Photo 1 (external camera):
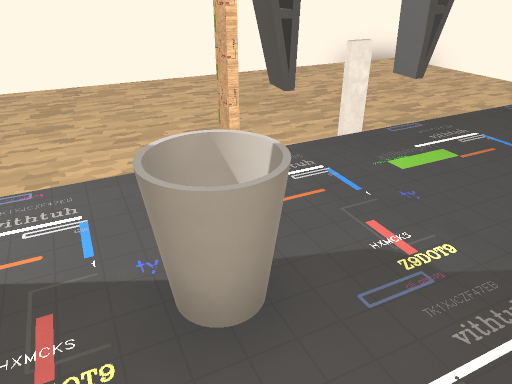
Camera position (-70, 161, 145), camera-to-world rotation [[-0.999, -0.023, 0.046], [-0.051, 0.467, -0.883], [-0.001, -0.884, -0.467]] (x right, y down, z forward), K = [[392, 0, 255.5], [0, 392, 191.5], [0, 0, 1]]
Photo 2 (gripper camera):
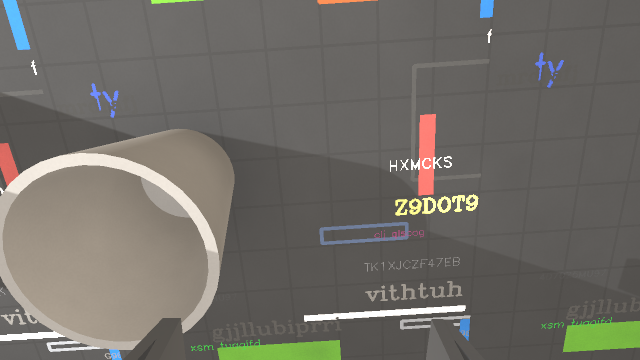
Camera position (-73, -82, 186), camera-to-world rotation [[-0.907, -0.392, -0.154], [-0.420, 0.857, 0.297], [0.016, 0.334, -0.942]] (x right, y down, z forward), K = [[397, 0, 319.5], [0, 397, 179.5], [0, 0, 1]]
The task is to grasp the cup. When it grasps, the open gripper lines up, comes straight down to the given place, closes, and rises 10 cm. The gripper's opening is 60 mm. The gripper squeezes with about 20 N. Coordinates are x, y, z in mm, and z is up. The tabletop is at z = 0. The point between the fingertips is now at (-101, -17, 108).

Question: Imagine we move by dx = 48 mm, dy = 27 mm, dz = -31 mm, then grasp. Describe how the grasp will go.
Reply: A finger hits the cup on the way in.
